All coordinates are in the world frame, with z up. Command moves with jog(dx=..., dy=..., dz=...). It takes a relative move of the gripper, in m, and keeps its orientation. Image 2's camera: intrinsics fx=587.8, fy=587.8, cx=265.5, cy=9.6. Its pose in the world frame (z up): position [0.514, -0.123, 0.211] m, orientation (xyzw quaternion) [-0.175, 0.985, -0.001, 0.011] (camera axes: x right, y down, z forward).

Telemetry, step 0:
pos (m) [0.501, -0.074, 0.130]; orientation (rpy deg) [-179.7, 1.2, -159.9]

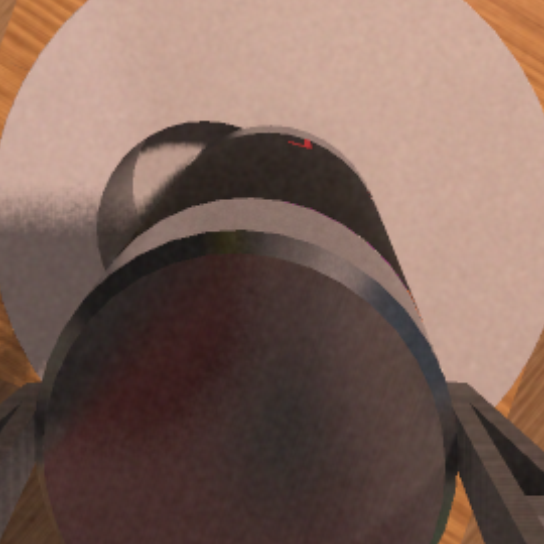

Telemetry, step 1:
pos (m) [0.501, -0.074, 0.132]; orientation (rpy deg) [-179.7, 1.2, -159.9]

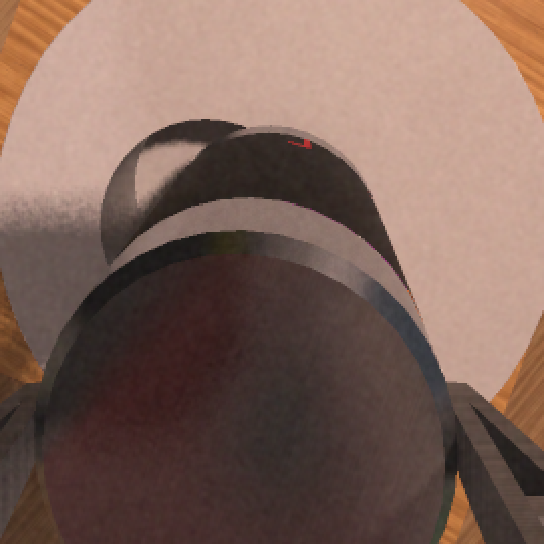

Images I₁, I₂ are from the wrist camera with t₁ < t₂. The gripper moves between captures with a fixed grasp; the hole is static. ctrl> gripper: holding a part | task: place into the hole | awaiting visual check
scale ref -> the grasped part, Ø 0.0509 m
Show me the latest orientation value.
[-179.7, 1.2, -159.9]
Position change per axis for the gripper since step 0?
[0.000, 0.000, 0.002]
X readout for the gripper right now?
0.501
